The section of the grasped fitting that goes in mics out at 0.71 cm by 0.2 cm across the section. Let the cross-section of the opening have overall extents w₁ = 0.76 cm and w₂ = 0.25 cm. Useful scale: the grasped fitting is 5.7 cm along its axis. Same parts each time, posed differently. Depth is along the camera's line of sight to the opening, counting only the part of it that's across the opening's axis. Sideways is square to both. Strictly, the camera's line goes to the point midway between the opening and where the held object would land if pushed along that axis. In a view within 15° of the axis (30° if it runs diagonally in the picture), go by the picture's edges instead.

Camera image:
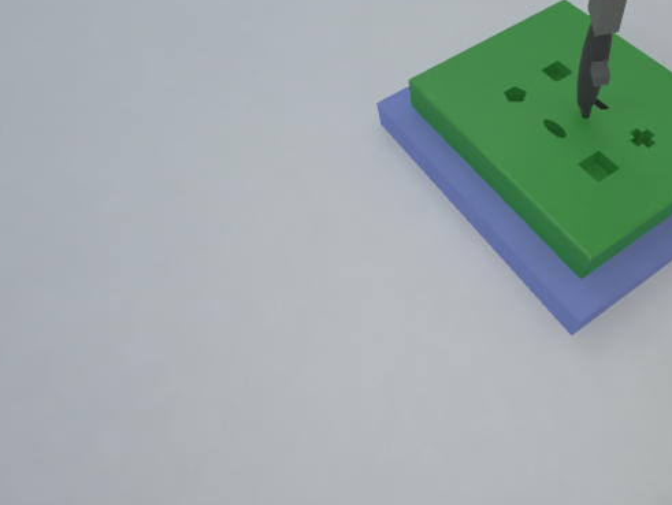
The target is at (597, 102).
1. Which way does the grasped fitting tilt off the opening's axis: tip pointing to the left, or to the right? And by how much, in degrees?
3 deg right
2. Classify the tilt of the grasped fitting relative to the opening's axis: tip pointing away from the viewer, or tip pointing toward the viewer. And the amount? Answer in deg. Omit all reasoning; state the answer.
10 deg away
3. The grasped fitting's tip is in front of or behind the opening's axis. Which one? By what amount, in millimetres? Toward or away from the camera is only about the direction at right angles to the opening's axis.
5.9 mm in front

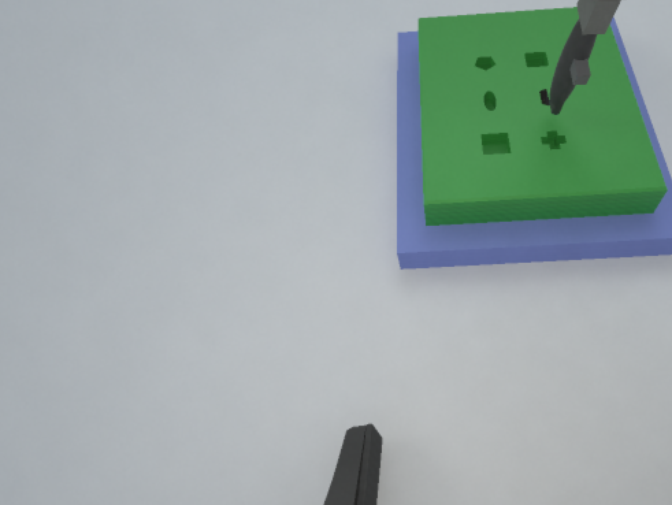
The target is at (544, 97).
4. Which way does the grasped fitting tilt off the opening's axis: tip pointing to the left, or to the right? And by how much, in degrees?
7 deg left
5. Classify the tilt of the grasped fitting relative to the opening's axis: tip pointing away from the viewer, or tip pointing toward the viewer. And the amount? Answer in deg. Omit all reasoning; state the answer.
9 deg away
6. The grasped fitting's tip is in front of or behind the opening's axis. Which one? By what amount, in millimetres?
7.7 mm in front

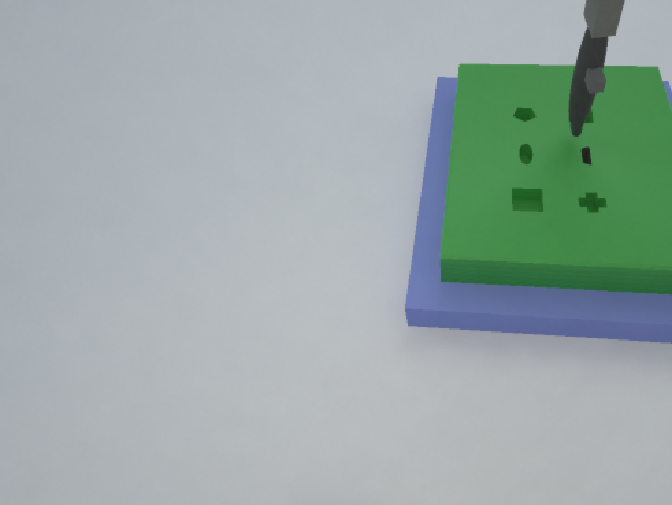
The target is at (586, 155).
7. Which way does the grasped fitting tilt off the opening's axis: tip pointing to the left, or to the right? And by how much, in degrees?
1 deg right
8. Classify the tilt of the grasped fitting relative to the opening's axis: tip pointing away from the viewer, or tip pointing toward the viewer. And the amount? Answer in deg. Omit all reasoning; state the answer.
6 deg away
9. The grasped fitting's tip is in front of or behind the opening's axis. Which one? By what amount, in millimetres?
6.1 mm behind

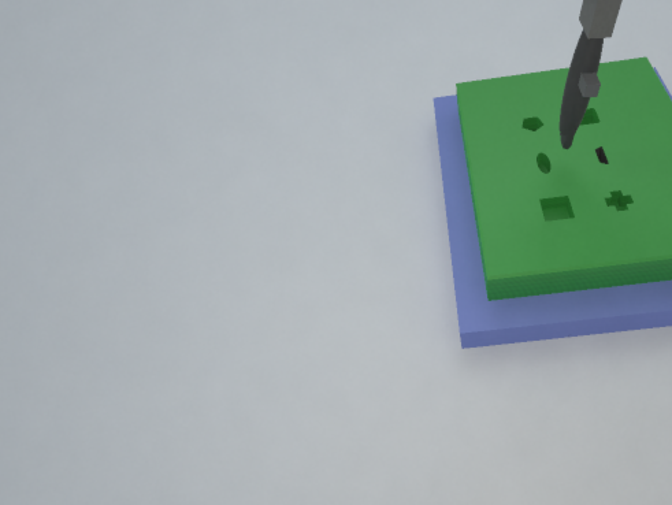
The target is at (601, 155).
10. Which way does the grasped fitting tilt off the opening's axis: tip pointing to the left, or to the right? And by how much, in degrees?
4 deg left
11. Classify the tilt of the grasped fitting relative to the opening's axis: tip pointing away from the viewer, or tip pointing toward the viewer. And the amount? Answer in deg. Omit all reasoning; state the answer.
4 deg toward
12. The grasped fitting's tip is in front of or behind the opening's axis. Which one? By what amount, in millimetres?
4.8 mm in front

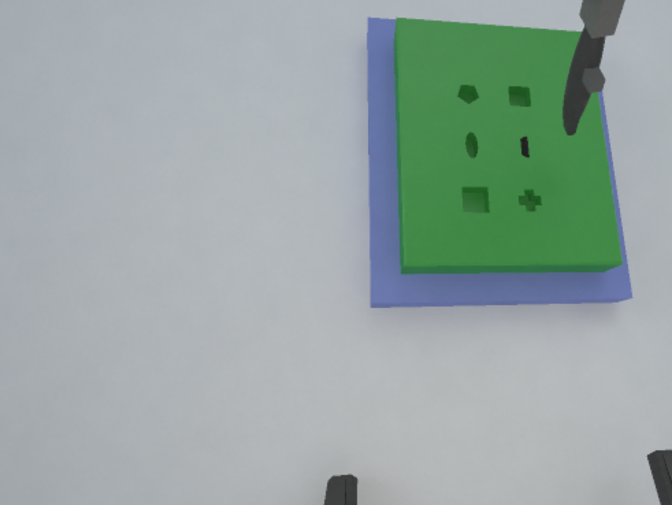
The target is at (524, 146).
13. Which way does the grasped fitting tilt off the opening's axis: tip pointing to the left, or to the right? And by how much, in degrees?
19 deg right
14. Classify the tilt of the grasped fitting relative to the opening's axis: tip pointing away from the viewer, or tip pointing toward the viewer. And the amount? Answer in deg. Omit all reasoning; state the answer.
5 deg toward
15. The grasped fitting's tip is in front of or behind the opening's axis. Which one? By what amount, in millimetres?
5.6 mm behind

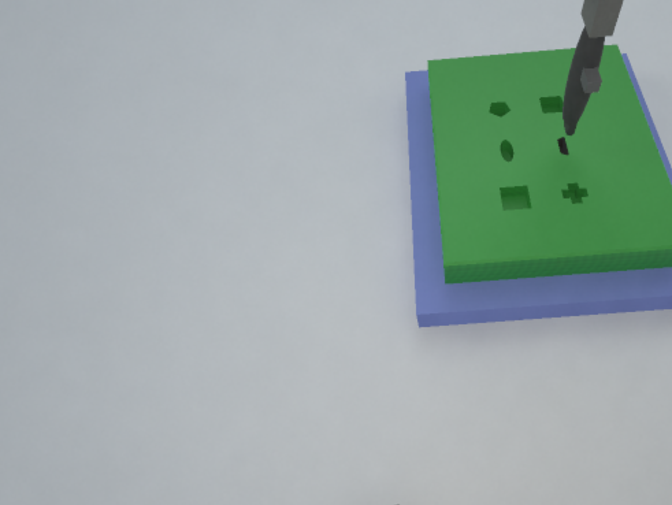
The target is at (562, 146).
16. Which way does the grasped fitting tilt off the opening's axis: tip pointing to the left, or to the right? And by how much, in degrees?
0 deg
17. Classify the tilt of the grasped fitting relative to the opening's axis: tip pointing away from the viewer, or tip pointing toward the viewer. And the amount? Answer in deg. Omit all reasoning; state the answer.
0 deg
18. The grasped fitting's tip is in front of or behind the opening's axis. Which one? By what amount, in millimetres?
0.0 mm

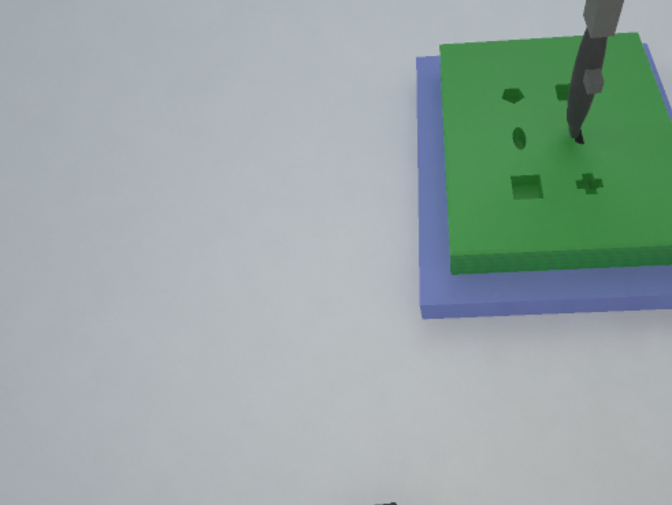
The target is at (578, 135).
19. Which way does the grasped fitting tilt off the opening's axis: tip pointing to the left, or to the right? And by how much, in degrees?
2 deg right
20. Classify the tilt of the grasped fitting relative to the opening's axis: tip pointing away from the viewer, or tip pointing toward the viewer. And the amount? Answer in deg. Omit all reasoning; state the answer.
1 deg toward

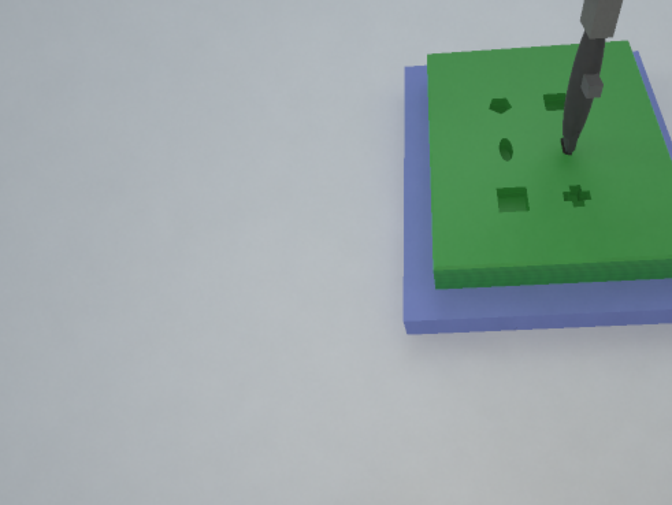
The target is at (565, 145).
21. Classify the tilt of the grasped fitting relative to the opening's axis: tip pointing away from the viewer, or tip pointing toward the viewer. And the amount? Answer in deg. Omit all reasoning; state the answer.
9 deg toward
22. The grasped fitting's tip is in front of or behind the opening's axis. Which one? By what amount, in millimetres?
1.4 mm in front
